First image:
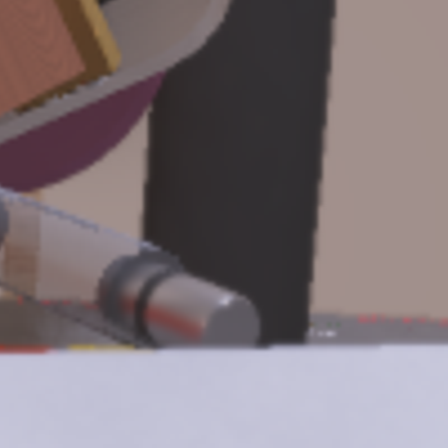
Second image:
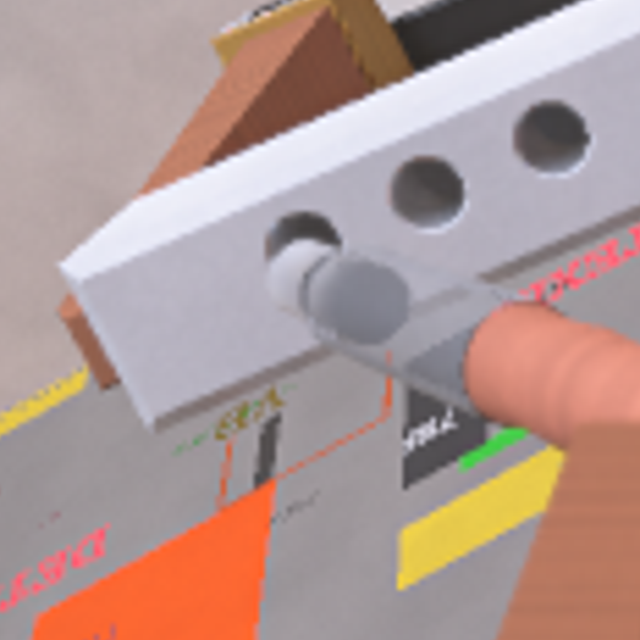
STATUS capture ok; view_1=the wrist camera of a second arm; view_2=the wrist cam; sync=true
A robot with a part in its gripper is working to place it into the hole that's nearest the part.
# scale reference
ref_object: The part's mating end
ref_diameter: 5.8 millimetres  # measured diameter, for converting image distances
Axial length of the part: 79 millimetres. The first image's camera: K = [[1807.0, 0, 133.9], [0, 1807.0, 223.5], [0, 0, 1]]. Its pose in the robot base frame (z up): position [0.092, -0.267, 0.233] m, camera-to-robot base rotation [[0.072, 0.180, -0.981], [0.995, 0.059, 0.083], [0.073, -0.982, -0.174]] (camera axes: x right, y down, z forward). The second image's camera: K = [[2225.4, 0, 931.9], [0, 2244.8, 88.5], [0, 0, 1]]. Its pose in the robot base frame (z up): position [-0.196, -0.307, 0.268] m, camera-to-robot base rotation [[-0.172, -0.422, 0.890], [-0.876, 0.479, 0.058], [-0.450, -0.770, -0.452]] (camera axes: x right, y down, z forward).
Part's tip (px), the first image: (231, 333)
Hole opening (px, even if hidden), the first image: (293, 422)
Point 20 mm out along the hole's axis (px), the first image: (263, 289)
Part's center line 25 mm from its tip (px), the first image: (49, 257)
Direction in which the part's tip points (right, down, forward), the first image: [0.59, 0.22, -0.78]
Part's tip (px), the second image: (303, 277)
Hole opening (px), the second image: (304, 248)
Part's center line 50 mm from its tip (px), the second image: (613, 400)
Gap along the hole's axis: 13 mm
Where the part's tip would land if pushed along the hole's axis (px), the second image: (339, 232)
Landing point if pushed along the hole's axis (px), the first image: (247, 421)

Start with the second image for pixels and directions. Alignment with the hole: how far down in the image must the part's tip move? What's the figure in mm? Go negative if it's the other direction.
1

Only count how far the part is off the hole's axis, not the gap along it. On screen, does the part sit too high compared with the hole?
Yes

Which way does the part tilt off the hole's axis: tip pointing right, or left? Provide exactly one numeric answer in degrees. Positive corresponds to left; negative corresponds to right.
34.2

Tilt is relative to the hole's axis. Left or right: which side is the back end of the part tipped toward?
Right

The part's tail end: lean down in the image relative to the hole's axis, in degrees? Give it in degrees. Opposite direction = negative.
-5.4

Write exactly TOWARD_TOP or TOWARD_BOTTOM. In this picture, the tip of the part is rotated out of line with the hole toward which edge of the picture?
TOWARD_BOTTOM

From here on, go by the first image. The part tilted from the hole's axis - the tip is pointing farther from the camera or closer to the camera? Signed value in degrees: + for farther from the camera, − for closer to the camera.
-1.6

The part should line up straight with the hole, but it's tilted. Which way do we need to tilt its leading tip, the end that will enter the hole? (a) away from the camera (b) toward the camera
a
